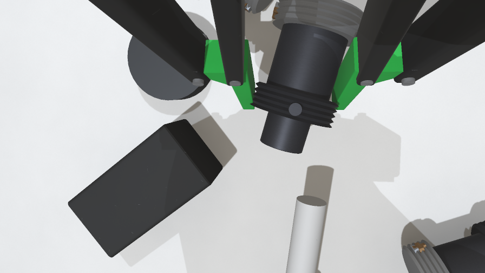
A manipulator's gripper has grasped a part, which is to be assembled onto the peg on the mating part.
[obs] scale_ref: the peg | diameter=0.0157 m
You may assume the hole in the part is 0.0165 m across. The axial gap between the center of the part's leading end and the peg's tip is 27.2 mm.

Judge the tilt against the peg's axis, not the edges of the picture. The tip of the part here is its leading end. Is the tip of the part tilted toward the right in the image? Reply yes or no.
no
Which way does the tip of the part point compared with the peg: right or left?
Left
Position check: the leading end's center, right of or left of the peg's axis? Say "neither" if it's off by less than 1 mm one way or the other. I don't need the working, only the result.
left
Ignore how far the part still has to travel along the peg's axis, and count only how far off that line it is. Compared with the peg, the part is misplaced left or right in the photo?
Left
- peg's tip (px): (311, 200)
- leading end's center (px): (280, 146)
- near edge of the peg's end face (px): (311, 205)
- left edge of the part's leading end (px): (260, 139)
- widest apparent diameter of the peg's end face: 31 px
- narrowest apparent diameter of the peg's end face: 9 px
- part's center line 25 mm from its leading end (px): (295, 99)
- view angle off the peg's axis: 72 degrees
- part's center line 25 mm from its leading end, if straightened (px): (287, 97)
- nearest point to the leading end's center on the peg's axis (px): (319, 150)
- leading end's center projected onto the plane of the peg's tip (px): (273, 197)
